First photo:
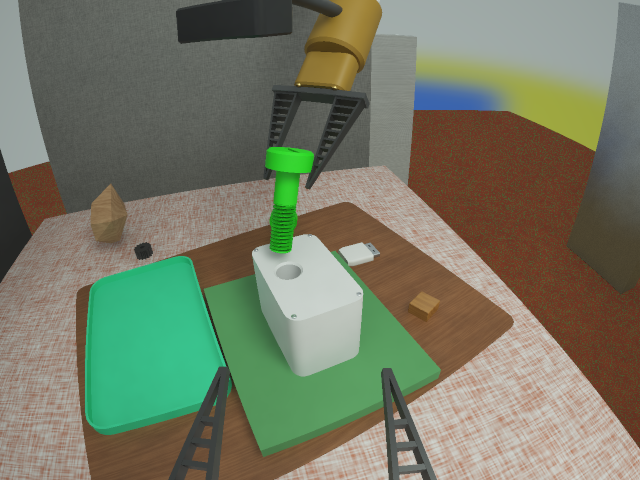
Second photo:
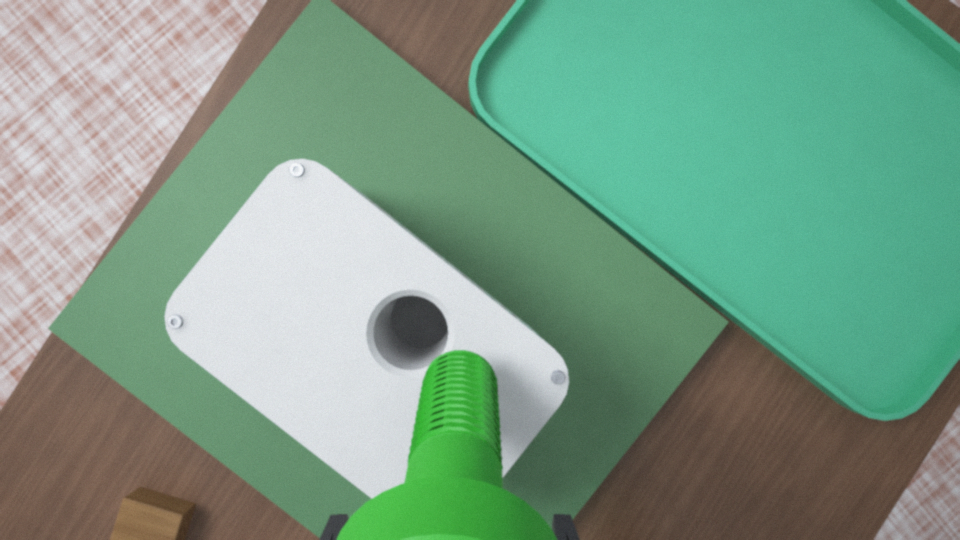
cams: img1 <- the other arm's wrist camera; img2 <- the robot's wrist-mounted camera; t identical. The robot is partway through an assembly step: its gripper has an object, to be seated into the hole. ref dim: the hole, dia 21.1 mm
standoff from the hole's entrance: 9.9 mm
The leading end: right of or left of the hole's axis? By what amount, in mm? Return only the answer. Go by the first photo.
left, 4.8 mm
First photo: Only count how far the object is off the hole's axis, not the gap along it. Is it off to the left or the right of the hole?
left
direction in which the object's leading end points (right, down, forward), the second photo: [0.00, -0.28, 0.96]
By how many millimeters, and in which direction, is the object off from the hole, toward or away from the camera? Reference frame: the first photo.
17.6 mm away from the camera
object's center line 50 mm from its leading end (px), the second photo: x=452, y=500
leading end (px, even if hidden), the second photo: x=460, y=382
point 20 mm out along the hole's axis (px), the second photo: x=404, y=342
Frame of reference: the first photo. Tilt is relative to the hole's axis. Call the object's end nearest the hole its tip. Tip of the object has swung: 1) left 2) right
1
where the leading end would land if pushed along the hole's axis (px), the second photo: x=460, y=375
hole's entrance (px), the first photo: x=288, y=270
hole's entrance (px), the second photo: x=410, y=333
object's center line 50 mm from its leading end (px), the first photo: x=286, y=192
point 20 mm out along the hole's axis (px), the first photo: x=286, y=250
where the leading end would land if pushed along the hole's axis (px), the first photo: x=281, y=258
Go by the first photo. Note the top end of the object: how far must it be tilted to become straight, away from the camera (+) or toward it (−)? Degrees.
-12°
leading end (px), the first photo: x=280, y=249
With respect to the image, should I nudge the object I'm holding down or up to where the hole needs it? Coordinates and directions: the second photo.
up
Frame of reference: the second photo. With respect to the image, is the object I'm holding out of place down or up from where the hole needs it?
down
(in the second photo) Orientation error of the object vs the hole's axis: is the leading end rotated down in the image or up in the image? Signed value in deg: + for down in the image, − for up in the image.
-16
